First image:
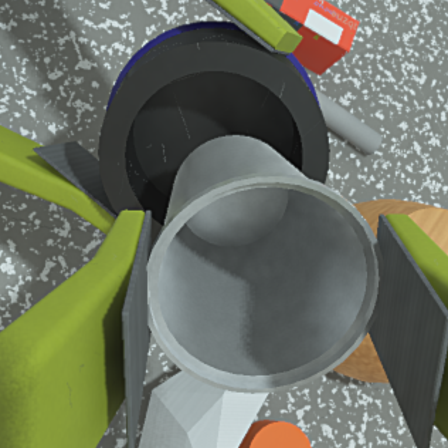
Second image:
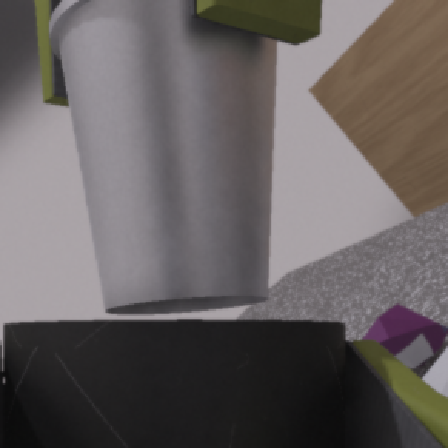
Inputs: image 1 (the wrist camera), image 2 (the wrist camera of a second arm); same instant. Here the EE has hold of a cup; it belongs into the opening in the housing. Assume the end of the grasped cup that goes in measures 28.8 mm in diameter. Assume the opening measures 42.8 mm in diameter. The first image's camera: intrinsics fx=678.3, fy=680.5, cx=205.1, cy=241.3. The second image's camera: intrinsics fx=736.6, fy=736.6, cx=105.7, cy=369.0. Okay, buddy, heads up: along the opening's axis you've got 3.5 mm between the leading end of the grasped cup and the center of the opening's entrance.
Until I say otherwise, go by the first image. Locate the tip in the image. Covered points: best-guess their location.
[232, 194]
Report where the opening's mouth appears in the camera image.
[213, 160]
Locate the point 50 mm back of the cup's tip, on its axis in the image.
[264, 291]
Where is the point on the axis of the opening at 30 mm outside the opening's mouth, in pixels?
[215, 209]
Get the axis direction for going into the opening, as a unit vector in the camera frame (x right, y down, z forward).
[0.00, -0.43, 0.90]
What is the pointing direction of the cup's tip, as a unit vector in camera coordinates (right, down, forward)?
[-0.07, -0.40, 0.91]
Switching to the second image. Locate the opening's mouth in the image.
[171, 324]
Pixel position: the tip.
[185, 306]
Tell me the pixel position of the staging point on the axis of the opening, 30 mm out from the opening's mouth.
[171, 143]
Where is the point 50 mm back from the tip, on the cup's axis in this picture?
[166, 27]
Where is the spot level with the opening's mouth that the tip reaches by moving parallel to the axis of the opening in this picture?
[185, 325]
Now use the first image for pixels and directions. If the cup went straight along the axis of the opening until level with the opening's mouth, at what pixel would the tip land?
[232, 188]
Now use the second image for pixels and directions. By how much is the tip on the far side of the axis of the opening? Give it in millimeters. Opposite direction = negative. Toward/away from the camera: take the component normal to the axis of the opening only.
8.1
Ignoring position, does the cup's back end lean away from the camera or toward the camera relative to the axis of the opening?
Away
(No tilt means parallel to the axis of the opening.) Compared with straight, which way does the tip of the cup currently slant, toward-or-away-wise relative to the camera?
Toward the camera
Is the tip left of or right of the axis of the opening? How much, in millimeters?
Right, 2.5 mm
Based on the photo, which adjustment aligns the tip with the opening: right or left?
Left
